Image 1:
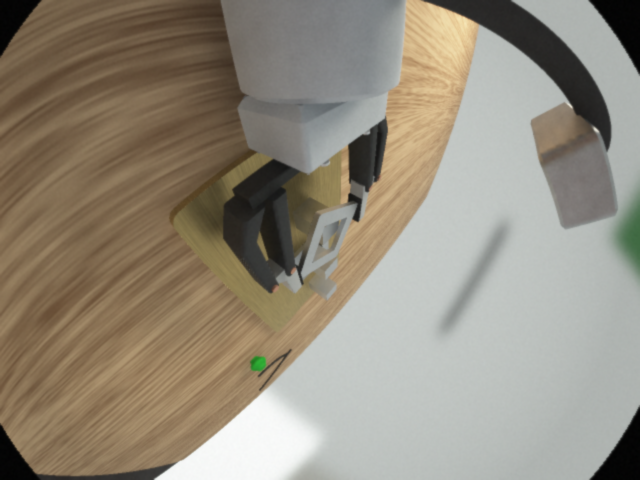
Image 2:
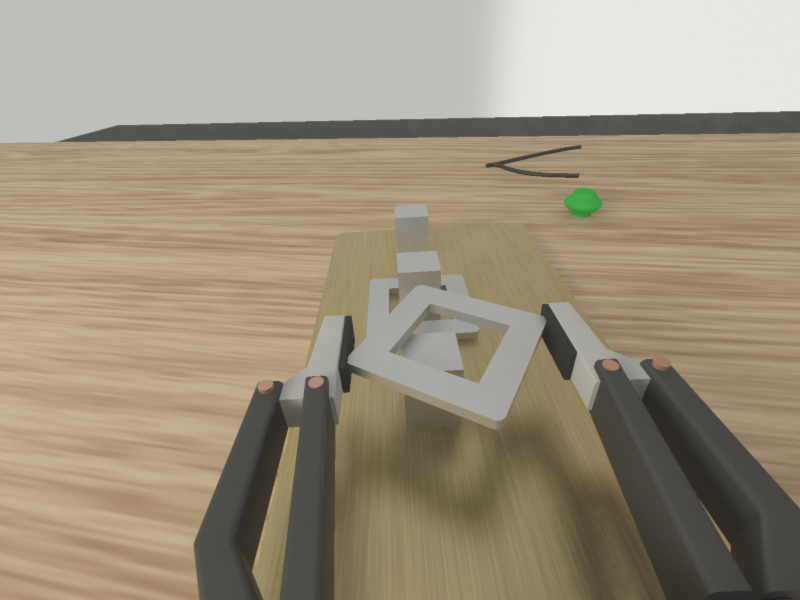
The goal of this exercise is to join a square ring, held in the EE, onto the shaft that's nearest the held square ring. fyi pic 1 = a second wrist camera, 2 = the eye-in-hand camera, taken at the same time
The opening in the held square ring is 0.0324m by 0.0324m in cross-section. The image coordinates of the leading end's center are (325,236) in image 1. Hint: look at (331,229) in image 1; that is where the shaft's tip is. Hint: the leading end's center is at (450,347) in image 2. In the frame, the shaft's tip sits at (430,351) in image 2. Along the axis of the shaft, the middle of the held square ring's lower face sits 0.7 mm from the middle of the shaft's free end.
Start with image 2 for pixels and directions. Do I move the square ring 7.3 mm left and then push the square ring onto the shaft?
No. Turn the square ring 31.3 degrees counterclockwise, as seen from its back end. Then make that move, and guide it straight on.
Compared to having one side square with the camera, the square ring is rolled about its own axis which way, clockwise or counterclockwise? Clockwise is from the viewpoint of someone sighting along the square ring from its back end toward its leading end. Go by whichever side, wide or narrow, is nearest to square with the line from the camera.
Clockwise
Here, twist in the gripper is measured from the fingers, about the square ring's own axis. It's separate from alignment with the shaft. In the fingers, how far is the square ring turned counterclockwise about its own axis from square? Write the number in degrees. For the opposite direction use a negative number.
-31.3
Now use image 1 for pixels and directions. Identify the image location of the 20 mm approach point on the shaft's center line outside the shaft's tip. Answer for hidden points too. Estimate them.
(352,242)
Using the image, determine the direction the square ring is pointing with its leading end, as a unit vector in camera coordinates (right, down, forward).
[-0.76, -0.50, 0.40]
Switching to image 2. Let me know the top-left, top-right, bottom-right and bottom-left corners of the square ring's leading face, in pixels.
(418,291), (546,326), (501,433), (344,370)
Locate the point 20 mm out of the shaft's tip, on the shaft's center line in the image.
(429,305)
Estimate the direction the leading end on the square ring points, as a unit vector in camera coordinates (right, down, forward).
[0.04, 0.83, 0.56]
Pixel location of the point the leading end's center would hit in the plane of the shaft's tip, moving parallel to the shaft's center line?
(450,348)
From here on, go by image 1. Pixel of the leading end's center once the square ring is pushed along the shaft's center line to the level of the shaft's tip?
(325,236)
